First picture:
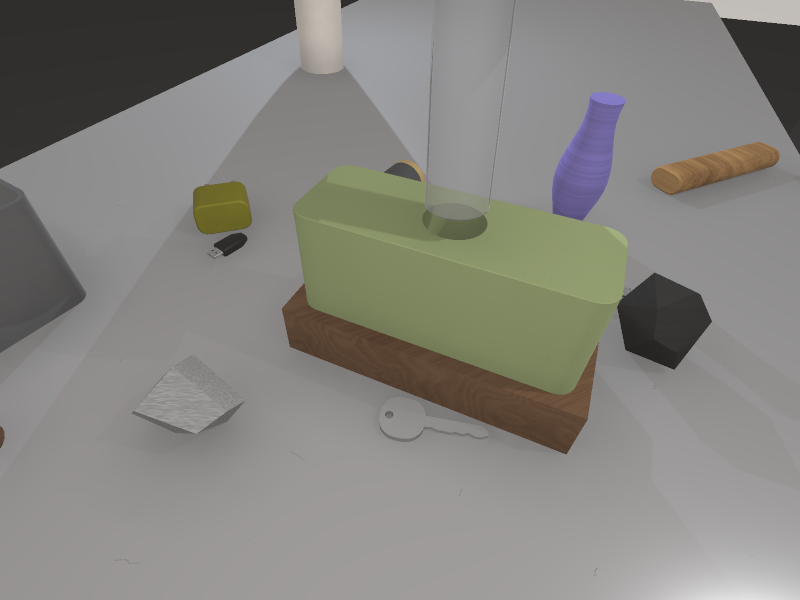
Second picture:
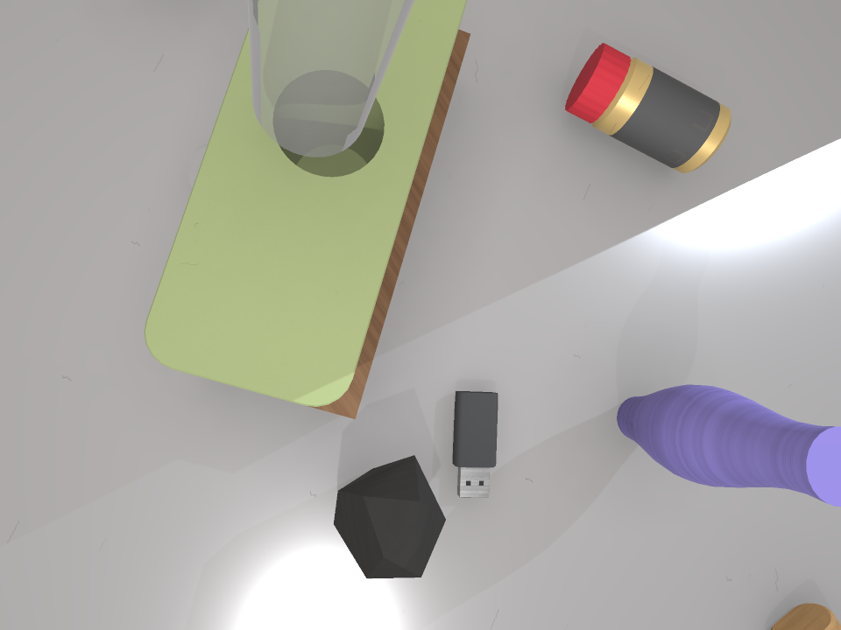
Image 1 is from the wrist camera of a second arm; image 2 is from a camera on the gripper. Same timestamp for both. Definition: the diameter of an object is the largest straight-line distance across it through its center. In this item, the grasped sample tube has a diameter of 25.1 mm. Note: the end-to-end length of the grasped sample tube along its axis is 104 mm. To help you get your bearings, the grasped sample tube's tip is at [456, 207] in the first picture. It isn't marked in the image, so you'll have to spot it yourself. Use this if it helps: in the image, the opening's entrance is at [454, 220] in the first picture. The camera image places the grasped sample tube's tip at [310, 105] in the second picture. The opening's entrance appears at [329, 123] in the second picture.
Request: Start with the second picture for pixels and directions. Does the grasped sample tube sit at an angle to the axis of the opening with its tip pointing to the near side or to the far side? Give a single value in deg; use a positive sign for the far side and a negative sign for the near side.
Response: -2

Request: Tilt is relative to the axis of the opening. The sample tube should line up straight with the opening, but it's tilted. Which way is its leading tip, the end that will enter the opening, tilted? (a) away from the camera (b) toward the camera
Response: b

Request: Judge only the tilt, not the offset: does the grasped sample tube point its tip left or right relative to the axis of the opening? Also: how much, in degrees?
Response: left, 9 degrees

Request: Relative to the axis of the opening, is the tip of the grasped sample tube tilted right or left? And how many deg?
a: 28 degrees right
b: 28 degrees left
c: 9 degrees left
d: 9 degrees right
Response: c
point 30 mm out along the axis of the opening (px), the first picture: [464, 152]
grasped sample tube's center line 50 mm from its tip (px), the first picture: [468, 66]
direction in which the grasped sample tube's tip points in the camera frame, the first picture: [0.01, 0.82, 0.57]
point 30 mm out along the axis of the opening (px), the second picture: [325, 53]
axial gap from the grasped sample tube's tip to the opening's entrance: 8.7 mm
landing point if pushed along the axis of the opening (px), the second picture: [313, 122]
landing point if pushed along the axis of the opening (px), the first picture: [454, 225]
